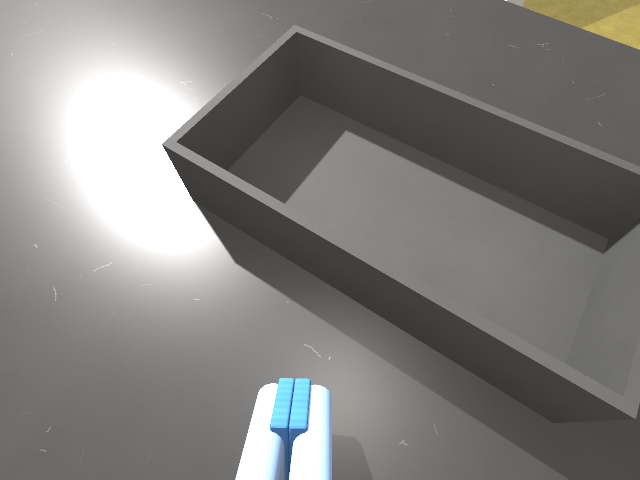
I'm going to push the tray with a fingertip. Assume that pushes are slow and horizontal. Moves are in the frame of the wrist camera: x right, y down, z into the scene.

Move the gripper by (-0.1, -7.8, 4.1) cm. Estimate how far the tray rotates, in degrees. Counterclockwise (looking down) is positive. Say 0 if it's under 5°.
-21
